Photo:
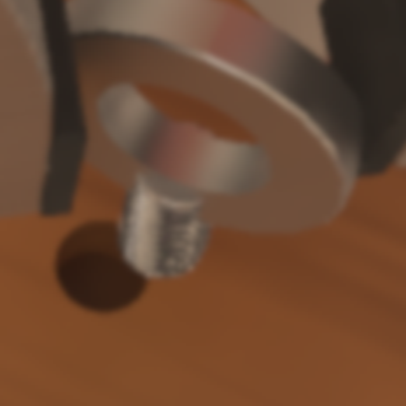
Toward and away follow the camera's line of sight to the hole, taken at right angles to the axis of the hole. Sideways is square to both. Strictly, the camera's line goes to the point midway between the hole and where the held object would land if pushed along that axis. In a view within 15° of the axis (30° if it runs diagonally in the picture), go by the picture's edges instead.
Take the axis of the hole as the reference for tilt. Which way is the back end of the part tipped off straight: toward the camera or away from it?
The back end is tipped away from the camera.
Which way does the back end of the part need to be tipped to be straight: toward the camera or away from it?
The back end needs to be tipped toward the camera.
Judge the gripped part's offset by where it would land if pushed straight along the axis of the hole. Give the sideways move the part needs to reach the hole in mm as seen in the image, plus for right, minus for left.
-4.2 mm
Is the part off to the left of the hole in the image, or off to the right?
It's off to the right.
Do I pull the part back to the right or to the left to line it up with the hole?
left
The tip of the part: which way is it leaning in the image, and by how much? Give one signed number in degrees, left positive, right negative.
-3°
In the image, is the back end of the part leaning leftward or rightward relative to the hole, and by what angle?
Leftward, 3°
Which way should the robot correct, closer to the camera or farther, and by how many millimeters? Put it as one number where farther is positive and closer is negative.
-2.6 mm
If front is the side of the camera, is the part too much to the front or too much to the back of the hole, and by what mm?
Too much to the back, 2.6 mm.
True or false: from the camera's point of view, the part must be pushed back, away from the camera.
False
